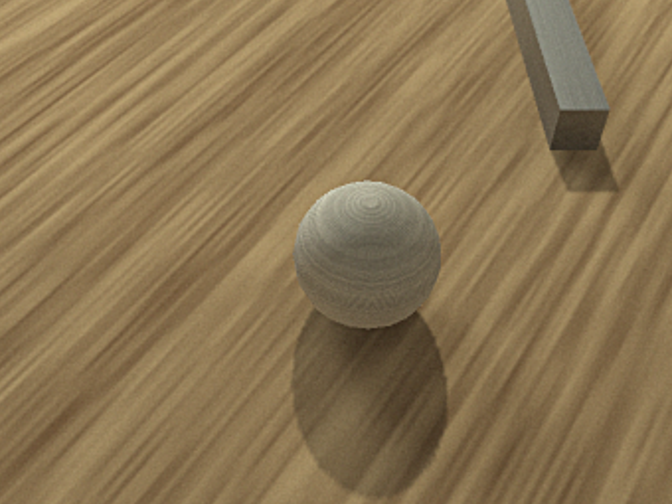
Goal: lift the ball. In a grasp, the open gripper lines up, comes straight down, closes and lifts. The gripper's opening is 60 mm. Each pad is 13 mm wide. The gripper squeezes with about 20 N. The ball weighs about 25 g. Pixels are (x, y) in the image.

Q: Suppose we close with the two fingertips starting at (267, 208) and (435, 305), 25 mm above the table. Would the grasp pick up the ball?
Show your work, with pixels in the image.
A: Way in: clear.
The fingers overlap it by 18 mm from their tips.
Width at the pads: 40 mm
Once gripped, the pads press on it about 10° from head-on.
Weight: about 25 g
Center of mass: (366, 255), 6 mm horizontally from the middle of where it's gripped
The pads can hold that.
Answer: Yes
